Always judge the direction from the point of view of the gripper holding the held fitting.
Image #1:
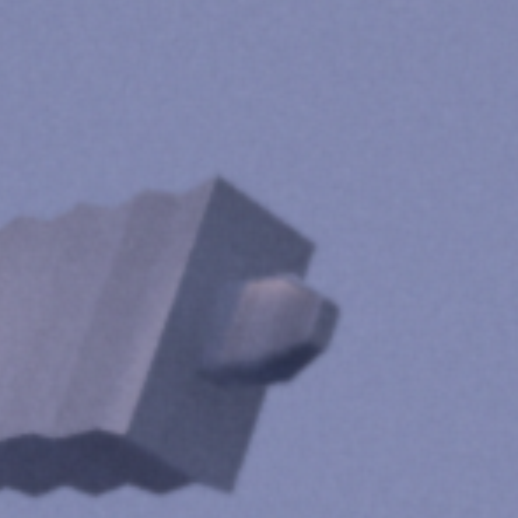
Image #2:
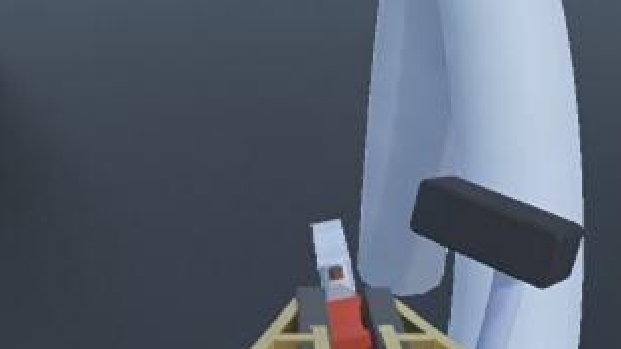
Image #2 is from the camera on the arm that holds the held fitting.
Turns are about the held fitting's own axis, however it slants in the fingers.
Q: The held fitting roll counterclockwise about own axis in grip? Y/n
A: Yes

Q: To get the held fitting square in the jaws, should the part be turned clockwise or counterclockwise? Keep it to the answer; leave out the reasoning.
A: Clockwise
